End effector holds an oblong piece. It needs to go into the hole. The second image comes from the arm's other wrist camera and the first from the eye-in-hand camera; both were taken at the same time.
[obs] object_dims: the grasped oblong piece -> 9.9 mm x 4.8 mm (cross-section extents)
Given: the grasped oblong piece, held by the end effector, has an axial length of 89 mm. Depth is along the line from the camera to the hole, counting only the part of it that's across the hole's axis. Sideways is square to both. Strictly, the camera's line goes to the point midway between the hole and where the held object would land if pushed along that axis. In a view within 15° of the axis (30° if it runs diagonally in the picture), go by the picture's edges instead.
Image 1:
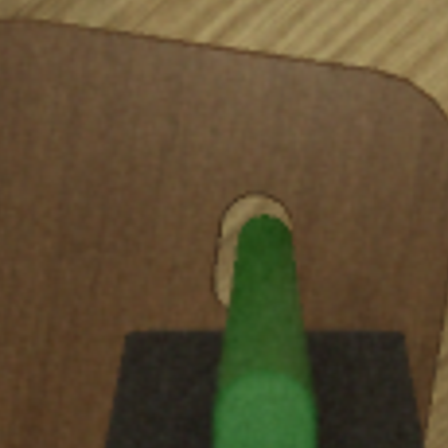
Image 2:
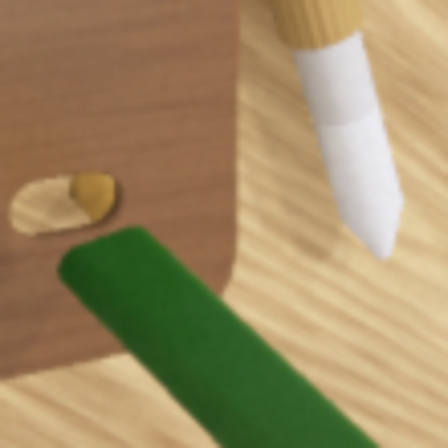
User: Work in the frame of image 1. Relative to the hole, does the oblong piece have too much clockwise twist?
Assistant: No.
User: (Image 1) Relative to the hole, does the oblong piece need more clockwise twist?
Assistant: Yes.
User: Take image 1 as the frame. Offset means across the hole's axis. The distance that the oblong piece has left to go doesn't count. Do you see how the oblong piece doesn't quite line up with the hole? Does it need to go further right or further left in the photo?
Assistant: It needs to go further left.
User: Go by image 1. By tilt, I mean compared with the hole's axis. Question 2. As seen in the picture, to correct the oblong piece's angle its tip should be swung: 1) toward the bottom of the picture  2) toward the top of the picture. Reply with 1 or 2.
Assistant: 2
